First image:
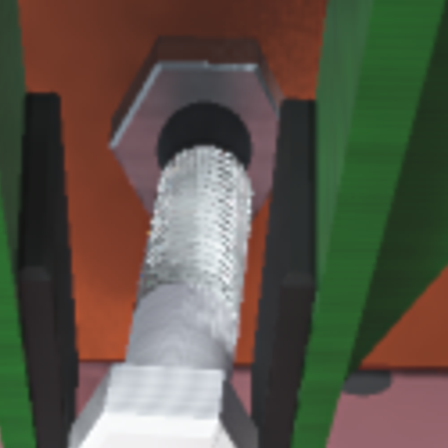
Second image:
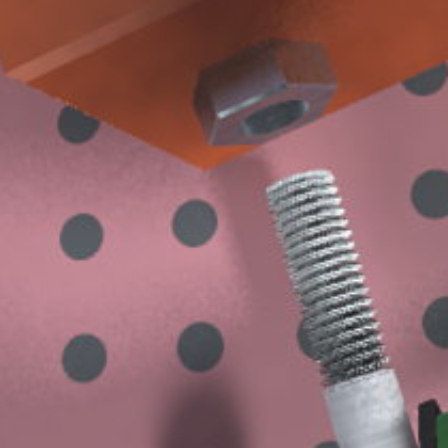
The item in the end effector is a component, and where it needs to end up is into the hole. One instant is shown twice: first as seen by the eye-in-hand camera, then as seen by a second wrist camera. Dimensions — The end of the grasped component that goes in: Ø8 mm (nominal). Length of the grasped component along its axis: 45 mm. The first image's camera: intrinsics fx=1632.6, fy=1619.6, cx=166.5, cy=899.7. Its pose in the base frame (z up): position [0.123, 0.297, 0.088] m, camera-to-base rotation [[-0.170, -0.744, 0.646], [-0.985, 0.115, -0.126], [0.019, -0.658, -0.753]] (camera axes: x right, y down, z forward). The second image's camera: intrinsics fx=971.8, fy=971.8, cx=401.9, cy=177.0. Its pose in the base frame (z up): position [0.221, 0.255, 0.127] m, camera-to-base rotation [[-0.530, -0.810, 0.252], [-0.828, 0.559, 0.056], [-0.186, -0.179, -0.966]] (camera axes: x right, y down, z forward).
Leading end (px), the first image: (204, 192)
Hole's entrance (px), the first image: (204, 150)
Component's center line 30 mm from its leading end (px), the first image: (176, 386)
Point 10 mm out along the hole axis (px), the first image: (204, 204)
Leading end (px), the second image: (298, 182)
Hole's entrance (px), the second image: (273, 118)
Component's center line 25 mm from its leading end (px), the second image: (365, 404)
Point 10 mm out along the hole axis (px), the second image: (304, 198)
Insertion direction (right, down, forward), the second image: [-0.37, -0.90, 0.24]
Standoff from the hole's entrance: 8.1 mm
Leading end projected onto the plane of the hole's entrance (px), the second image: (273, 117)
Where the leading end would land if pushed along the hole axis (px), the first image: (204, 149)
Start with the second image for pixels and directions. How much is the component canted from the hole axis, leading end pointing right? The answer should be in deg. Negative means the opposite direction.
4
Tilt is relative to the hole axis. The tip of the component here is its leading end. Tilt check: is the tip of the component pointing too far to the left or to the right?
right
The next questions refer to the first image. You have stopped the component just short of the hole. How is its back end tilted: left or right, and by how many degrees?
Left, 4°
